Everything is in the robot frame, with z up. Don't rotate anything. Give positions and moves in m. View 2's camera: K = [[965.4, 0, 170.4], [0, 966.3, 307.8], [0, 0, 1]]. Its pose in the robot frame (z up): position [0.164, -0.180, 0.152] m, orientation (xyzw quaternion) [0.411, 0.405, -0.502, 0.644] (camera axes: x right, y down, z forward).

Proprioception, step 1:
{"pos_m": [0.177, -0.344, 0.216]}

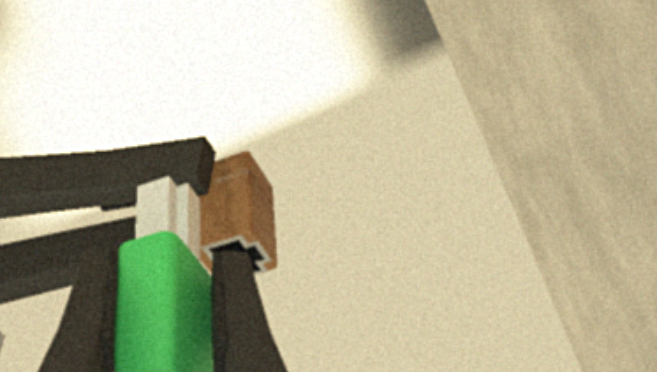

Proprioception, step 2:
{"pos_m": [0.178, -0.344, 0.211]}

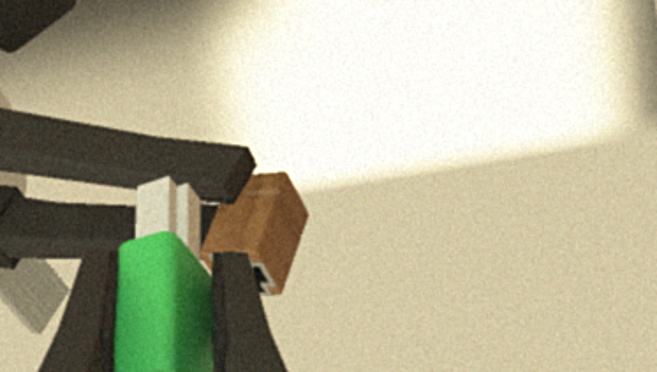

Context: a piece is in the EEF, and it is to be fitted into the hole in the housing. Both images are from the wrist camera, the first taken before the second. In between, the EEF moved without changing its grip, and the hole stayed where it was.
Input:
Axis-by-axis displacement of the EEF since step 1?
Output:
[0.001, 0.000, -0.005]
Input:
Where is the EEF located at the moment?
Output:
[0.178, -0.344, 0.211]
